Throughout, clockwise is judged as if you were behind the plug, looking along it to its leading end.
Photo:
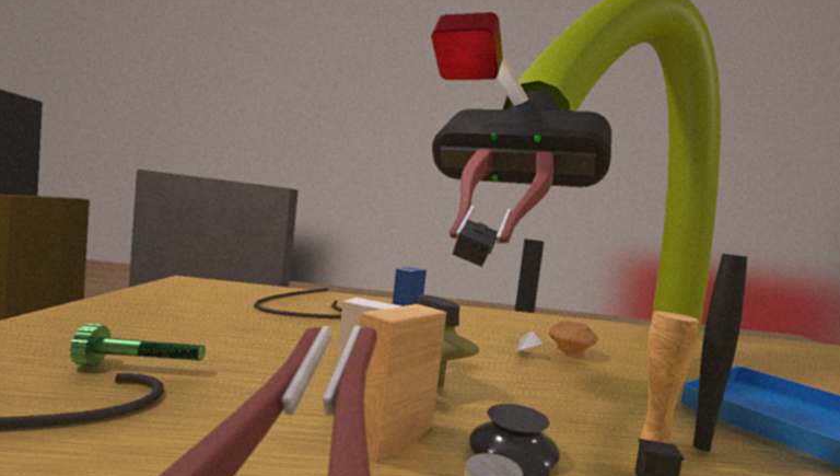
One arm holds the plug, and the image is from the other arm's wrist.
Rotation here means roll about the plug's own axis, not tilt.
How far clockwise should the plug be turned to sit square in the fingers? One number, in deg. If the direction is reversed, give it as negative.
19
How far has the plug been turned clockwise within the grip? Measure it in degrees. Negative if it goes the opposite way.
-19
